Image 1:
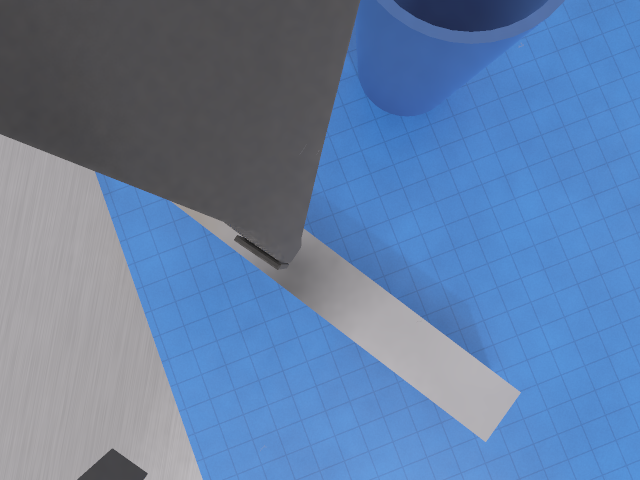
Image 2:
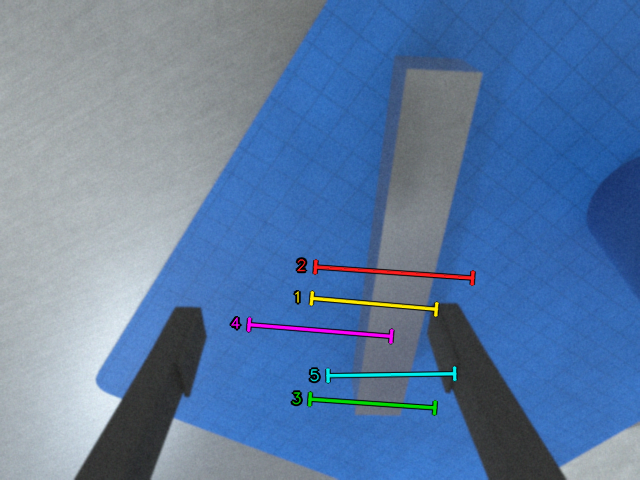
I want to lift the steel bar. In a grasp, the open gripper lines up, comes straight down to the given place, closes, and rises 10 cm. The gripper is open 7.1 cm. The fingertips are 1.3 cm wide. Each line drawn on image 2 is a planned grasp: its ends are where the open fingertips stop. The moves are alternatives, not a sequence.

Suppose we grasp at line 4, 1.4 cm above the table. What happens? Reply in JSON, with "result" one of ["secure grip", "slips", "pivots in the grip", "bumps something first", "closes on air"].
{"result": "bumps something first"}

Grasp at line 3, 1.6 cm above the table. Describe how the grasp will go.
It swings in the fingers, since they grip too far from its center of mass.

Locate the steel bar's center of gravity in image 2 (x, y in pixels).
[397, 269]

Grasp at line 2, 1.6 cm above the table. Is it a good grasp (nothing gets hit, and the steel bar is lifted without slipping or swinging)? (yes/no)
yes
